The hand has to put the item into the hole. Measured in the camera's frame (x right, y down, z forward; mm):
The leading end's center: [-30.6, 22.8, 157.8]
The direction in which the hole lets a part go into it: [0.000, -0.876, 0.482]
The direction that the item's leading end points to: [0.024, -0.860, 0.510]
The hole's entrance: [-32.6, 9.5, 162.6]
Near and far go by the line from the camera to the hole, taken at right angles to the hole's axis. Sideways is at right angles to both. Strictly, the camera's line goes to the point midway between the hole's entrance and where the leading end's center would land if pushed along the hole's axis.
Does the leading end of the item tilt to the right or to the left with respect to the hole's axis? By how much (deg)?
2° right
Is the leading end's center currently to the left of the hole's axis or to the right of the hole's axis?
right
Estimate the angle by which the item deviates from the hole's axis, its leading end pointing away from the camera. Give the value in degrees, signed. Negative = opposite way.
2
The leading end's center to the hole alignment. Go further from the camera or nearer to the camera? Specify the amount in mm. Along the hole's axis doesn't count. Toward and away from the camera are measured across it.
1.7 mm nearer
